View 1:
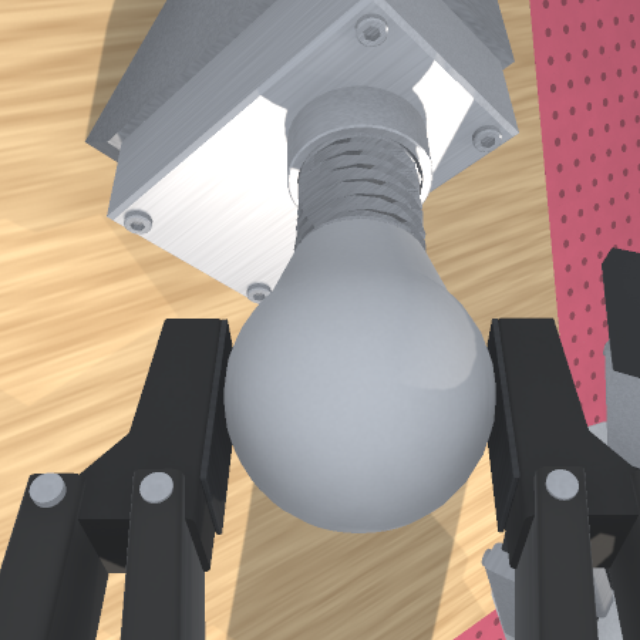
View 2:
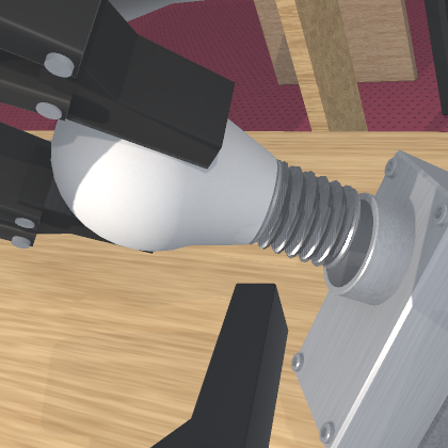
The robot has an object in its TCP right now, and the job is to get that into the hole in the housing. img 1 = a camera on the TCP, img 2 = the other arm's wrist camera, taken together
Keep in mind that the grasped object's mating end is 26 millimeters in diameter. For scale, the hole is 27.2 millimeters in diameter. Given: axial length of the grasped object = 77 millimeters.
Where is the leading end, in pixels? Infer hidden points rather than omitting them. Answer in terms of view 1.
(360, 177)
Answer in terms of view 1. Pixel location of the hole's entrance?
(360, 183)
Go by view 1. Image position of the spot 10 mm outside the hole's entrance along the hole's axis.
(362, 216)
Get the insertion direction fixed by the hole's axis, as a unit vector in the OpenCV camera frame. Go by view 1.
[-0.07, -0.77, 0.64]
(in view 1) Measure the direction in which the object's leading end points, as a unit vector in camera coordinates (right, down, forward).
[-0.02, -0.75, 0.66]
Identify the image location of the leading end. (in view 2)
(342, 229)
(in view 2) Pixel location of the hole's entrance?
(348, 243)
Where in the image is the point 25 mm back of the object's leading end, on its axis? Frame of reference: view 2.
(261, 201)
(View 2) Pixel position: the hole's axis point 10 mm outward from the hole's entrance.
(318, 232)
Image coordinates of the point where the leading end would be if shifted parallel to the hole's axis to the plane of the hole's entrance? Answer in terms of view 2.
(349, 231)
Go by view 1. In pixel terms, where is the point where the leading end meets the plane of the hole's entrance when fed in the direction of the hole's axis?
(359, 169)
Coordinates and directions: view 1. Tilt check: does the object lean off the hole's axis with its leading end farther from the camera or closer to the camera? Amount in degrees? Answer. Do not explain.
2° farther
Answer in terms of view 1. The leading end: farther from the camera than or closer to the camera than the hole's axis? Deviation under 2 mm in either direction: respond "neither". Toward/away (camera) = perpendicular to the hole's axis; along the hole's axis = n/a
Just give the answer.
Closer
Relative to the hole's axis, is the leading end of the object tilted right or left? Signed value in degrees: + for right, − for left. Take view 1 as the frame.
+3
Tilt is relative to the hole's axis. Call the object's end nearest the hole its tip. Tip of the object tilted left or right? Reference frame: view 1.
Right
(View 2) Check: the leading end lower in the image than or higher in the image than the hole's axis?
Higher
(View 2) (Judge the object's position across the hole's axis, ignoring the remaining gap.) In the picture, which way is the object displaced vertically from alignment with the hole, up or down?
Up
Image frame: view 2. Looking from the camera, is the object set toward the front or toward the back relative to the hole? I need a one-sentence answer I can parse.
It is set toward the back.
